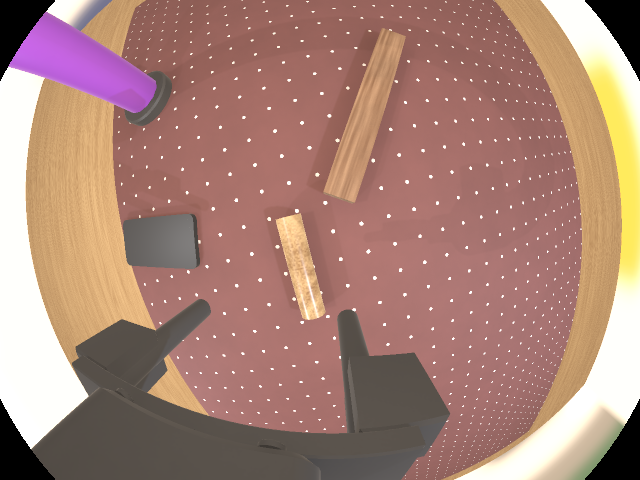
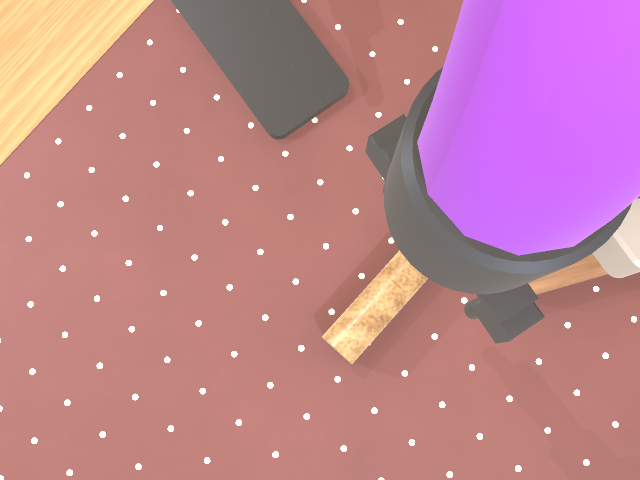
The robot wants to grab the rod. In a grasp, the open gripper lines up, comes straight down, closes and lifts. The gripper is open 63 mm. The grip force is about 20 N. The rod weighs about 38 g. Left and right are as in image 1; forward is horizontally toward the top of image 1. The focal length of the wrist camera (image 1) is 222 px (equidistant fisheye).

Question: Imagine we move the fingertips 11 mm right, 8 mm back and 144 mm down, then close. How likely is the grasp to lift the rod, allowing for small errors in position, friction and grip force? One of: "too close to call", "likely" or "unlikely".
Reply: likely

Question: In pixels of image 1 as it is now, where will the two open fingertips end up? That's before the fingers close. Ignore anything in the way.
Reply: [282, 262] and [340, 264]

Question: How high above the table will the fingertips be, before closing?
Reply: 5 mm

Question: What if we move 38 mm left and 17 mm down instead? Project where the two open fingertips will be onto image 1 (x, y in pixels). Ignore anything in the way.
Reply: [174, 291] and [266, 302]

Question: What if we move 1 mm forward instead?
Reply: [210, 308] and [337, 317]
